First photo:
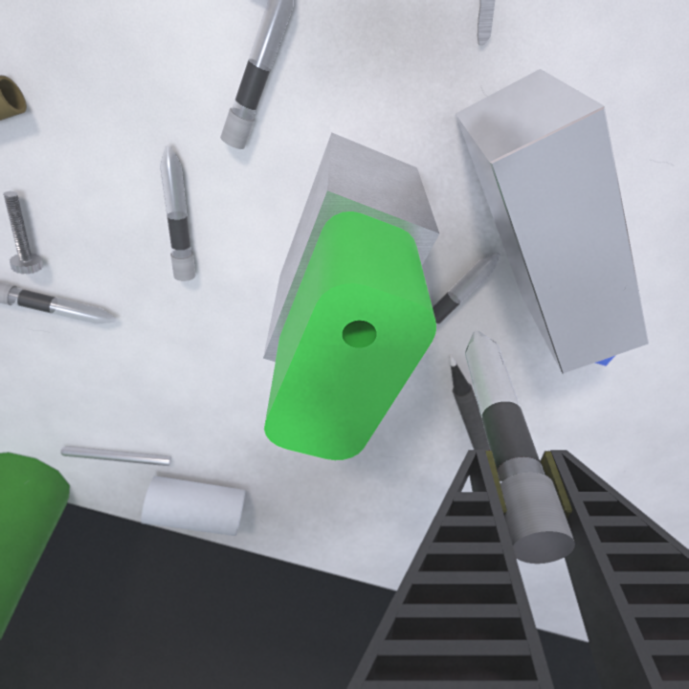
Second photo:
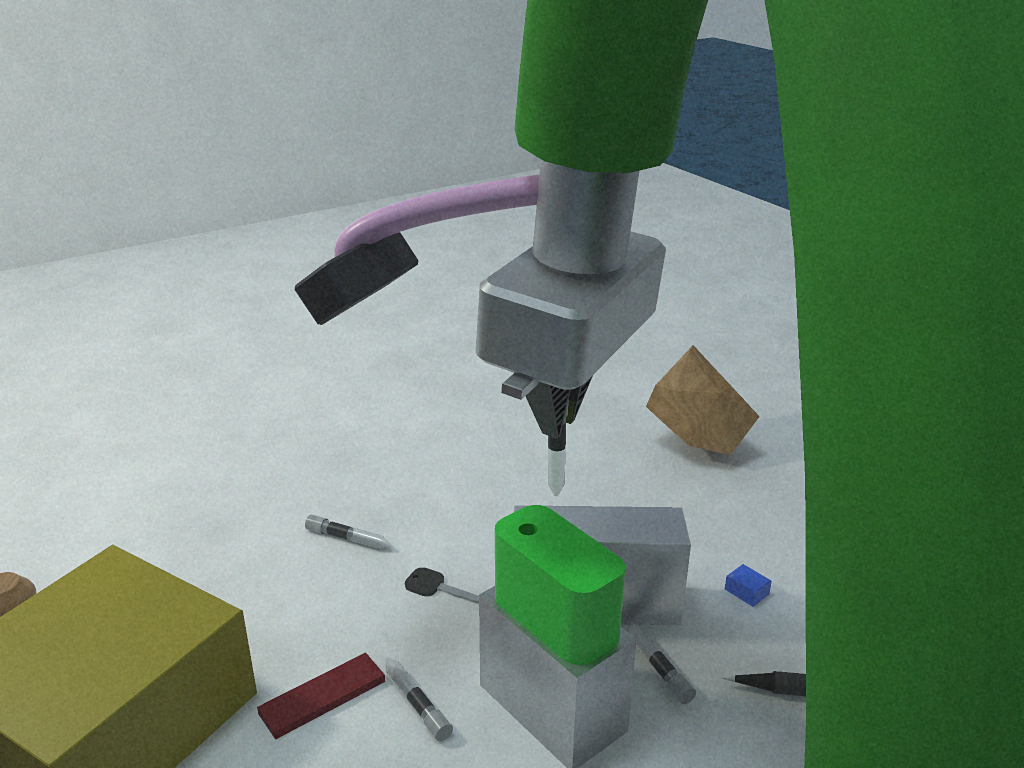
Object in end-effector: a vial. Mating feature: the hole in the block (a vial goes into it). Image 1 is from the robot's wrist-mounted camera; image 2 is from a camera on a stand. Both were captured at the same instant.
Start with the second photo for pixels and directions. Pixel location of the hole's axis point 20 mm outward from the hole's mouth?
[528, 498]
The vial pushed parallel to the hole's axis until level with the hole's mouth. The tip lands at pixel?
[556, 495]
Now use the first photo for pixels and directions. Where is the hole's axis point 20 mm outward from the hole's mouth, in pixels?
[361, 380]
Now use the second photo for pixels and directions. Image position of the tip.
[556, 495]
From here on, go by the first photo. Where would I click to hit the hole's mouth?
[359, 334]
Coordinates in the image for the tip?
[476, 333]
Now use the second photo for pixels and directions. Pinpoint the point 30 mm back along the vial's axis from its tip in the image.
[556, 450]
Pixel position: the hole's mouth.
[528, 529]
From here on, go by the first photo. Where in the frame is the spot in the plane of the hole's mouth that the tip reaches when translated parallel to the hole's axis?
[476, 333]
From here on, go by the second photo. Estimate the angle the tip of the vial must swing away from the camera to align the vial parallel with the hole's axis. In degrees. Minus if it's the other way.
-1
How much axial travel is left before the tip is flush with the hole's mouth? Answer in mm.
0.2 mm
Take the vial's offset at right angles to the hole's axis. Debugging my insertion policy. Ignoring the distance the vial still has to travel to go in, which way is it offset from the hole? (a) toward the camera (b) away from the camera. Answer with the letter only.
b
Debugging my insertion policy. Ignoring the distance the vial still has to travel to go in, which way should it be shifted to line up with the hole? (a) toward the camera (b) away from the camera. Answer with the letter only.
a
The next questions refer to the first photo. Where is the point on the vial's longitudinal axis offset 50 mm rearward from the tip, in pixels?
[520, 474]
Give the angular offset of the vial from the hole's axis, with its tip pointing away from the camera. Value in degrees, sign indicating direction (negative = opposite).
+1
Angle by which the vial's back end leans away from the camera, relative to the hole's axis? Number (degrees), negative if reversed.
-1
